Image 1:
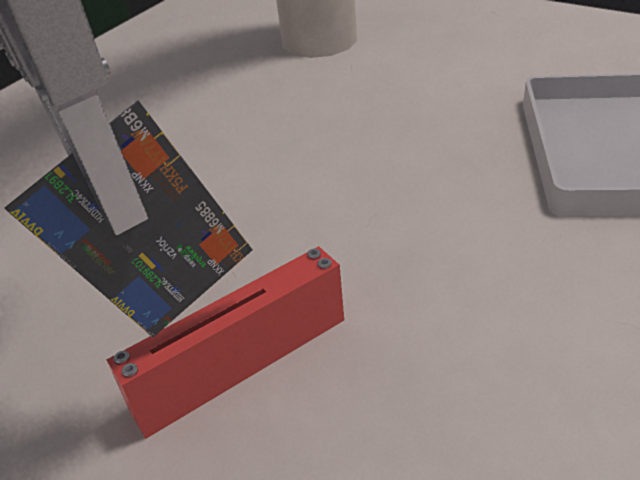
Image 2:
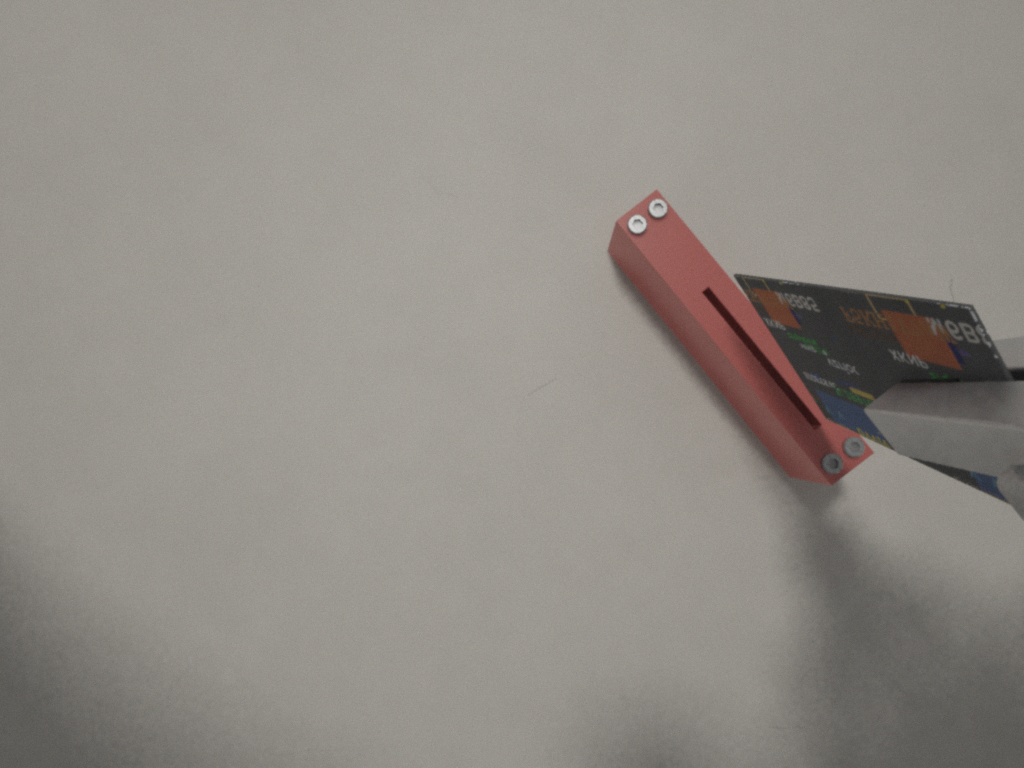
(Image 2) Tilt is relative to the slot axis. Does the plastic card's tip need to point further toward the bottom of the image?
Yes

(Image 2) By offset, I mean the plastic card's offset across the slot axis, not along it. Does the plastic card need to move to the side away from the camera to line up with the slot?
No

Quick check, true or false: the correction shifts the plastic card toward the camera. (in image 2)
True

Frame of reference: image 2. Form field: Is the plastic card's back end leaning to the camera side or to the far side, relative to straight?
The back end leans 5° to the far side.
